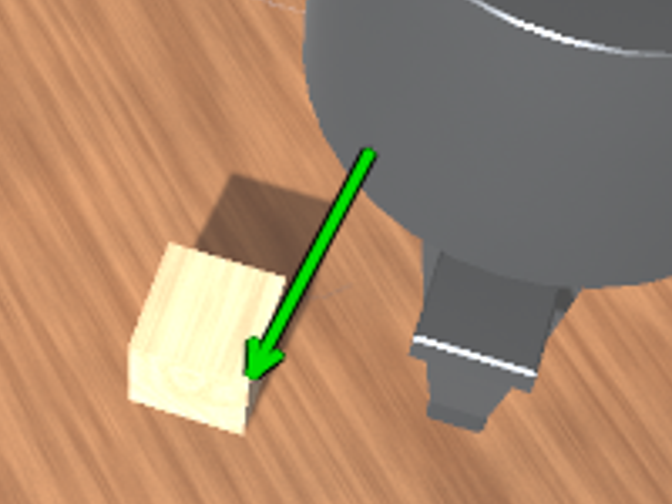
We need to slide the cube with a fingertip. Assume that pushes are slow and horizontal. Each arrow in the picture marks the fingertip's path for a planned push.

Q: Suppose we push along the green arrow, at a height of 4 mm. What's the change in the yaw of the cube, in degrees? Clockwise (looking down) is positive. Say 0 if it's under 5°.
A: 57
